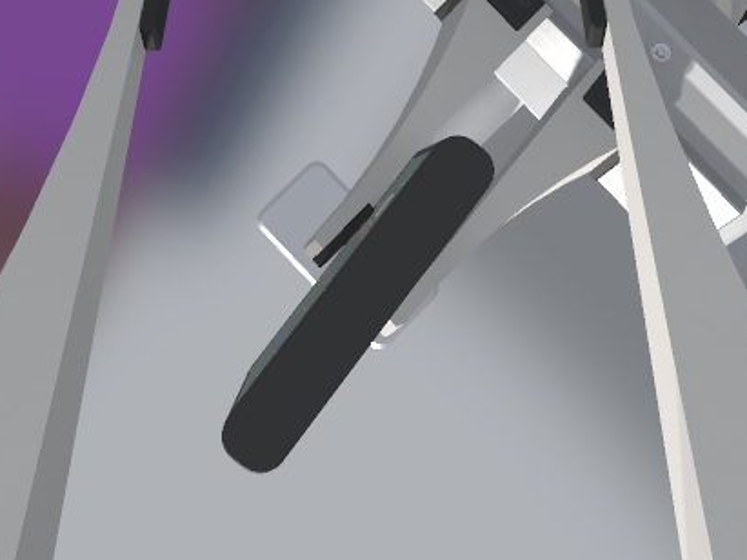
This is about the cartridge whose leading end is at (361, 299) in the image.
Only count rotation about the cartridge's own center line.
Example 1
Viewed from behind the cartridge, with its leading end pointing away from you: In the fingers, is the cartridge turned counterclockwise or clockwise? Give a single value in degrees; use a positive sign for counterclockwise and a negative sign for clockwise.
-8
